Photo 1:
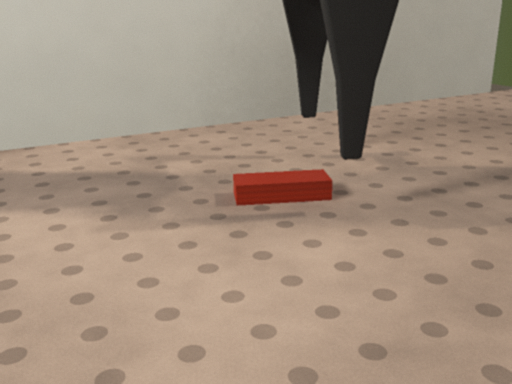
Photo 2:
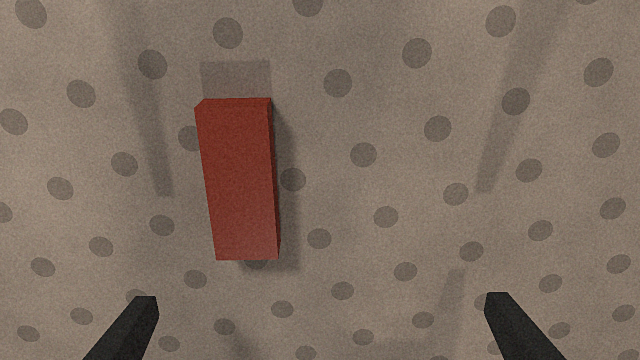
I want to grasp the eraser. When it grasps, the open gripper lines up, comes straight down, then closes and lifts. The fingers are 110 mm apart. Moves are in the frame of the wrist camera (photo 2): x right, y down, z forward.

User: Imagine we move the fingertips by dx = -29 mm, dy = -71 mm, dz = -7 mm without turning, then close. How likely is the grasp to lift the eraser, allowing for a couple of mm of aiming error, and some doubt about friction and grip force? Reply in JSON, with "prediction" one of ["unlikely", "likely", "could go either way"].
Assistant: {"prediction": "could go either way"}

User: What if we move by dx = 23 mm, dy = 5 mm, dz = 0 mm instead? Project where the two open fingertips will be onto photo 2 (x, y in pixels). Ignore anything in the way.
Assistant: (226, 320) and (554, 317)
